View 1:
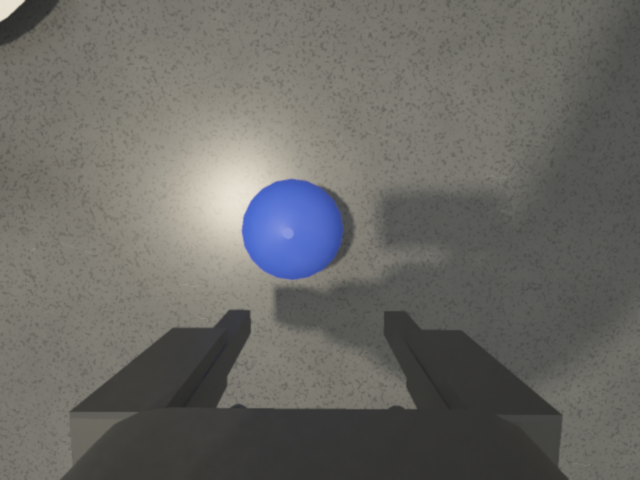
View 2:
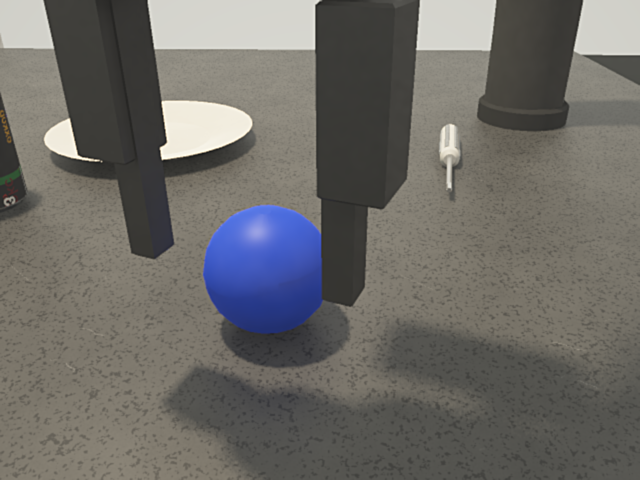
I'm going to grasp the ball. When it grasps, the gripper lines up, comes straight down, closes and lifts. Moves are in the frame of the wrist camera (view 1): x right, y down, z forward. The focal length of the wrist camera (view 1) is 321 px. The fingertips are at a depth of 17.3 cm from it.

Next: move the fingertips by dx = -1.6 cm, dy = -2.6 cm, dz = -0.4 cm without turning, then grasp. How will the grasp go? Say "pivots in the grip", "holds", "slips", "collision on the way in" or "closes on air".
closes on air

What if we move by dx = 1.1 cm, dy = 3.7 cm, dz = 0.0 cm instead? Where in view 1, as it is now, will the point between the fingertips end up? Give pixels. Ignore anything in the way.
[337, 390]

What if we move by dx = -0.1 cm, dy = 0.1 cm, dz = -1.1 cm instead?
[314, 328]

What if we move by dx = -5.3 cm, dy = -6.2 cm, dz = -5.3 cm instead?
[174, 191]

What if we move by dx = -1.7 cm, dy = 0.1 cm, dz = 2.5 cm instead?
[289, 312]

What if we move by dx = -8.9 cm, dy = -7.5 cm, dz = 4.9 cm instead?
[189, 194]

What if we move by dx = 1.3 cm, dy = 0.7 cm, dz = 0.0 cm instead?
[341, 334]

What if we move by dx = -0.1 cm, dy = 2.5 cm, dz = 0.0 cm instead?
[315, 366]
